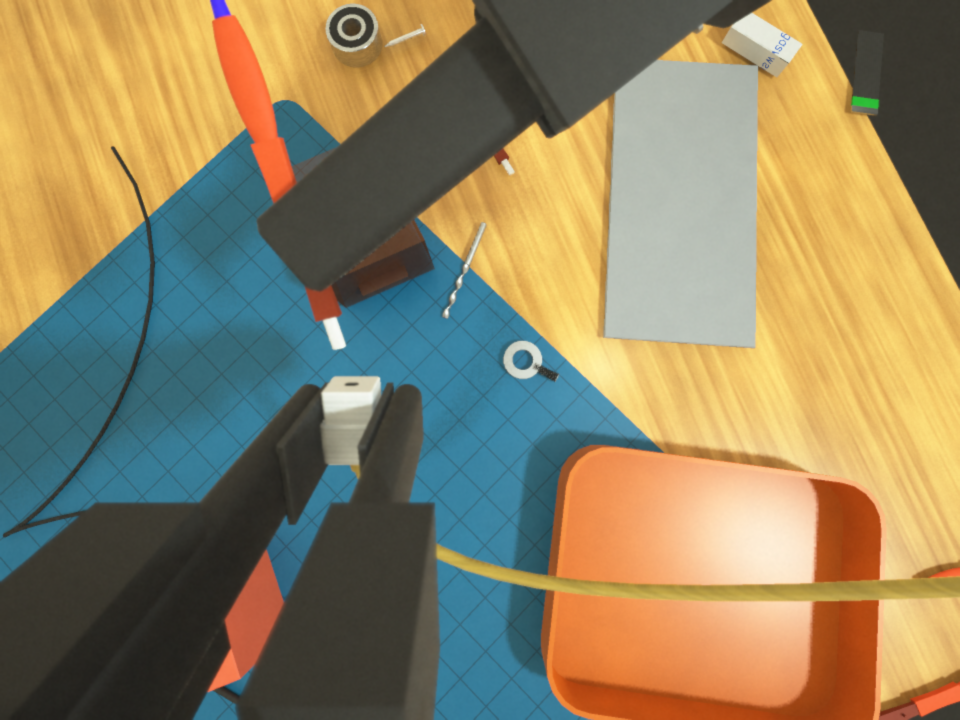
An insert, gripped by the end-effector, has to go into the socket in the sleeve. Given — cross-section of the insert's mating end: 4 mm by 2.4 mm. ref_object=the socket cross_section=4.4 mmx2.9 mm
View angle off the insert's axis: 76°
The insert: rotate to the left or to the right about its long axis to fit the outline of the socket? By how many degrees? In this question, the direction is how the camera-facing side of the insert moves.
Unclear from this view: probably between 8° left and 26° right. A closer look or another angle would help.
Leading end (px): (339, 347)
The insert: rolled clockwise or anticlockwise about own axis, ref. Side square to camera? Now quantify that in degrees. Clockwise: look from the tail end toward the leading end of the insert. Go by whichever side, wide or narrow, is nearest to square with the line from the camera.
Can't tell exactly from this view: probably between 48° clockwise and 14° clockwise. I'd look again from closer, or from another side.
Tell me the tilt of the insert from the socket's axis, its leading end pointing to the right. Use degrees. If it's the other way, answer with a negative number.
13
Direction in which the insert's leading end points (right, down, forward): [0.23, 0.91, 0.34]
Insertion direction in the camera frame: [0.00, 0.94, 0.34]
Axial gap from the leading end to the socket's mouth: 12.2 mm
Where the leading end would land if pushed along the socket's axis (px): (343, 385)
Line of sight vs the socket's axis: 68°
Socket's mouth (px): (351, 384)
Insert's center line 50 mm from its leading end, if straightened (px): (321, 169)
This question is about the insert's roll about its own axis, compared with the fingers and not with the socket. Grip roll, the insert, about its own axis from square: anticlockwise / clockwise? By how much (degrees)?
Can't tell exactly from this view: probably between 4° clockwise and 30° anticlockwise. I'd look again from closer, or from another side.
